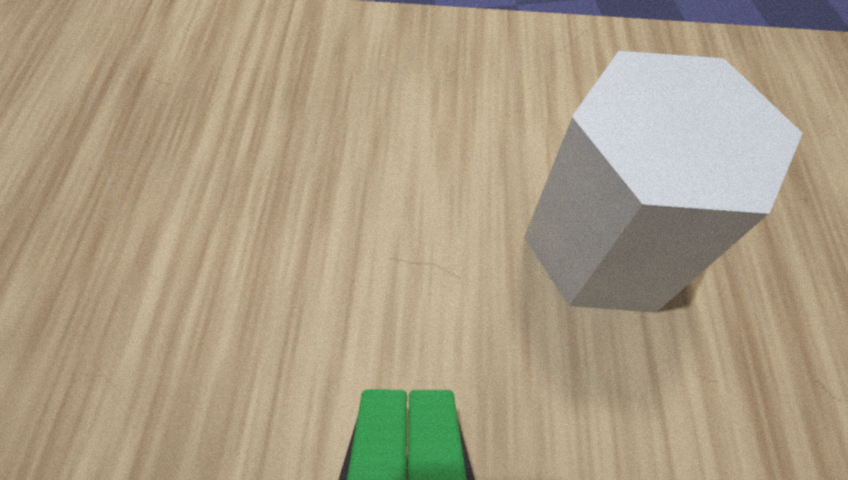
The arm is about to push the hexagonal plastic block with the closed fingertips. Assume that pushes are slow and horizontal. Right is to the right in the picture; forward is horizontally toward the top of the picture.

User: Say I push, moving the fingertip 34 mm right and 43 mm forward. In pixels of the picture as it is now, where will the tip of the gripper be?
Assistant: (561, 219)

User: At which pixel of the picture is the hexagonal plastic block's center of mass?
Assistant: (639, 194)

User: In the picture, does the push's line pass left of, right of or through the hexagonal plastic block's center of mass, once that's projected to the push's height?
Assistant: Left of it

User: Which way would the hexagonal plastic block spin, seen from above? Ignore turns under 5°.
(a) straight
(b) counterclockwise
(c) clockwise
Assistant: c
